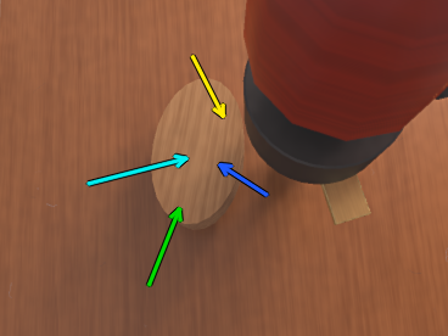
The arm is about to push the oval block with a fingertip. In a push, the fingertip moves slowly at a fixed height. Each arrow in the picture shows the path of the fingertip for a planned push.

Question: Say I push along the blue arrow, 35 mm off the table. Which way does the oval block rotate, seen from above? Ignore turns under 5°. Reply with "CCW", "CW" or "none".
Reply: none
